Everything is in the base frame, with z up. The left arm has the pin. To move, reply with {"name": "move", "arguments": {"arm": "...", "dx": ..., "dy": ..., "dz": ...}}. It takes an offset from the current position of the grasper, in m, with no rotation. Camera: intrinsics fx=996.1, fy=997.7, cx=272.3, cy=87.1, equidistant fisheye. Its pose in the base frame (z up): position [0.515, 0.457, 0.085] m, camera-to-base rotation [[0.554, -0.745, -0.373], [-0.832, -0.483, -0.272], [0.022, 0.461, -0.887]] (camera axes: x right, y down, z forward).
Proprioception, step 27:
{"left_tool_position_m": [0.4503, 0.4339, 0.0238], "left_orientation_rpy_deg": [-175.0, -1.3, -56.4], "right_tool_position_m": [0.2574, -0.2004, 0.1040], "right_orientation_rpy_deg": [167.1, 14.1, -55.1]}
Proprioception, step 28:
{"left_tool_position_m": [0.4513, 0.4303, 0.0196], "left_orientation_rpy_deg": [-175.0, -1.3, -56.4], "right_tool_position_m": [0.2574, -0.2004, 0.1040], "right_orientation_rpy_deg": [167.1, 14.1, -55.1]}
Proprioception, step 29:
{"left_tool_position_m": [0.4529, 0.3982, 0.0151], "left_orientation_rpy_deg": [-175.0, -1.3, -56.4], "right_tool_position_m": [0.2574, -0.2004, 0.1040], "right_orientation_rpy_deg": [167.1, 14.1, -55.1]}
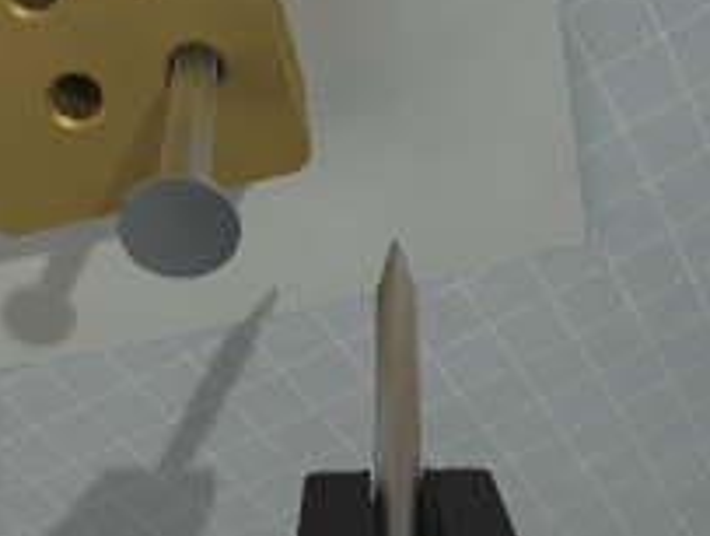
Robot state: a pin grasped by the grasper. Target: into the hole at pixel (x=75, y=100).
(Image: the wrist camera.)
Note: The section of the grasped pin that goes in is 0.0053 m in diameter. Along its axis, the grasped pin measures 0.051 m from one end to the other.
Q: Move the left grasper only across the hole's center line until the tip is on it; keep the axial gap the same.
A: {"name": "move", "arguments": {"arm": "left", "dx": -0.0094, "dy": 0.0416, "dz": 0.0000}}
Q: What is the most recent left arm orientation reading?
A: [-175.0, -1.3, -56.4]
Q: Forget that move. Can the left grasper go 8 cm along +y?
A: {"name": "move", "arguments": {"arm": "left", "dx": 0.0000, "dy": 0.0800, "dz": 0.0000}}
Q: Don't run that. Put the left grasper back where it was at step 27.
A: {"name": "move", "arguments": {"arm": "left", "dx": -0.0026, "dy": 0.0357, "dz": 0.0087}}
